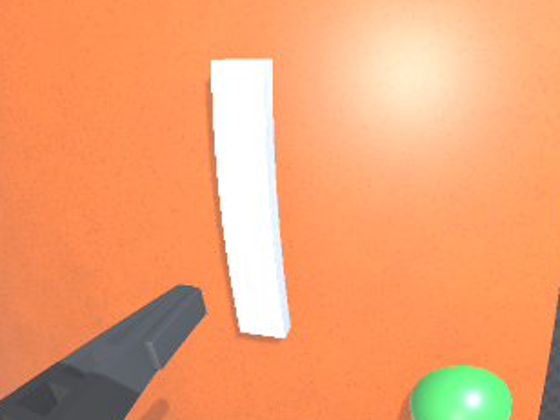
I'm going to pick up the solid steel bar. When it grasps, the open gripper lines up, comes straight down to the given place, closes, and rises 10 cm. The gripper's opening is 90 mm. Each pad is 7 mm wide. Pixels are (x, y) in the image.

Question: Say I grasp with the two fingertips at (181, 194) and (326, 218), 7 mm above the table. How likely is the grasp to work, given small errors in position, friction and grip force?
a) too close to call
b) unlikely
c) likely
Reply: c
